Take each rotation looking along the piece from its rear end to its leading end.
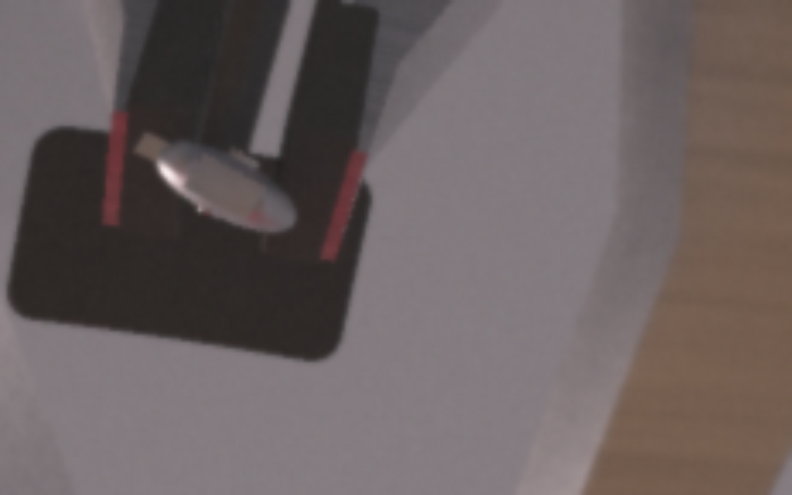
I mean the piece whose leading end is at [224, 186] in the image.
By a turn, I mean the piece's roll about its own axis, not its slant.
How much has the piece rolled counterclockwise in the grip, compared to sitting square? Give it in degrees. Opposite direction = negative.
20
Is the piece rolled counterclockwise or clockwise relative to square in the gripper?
counterclockwise
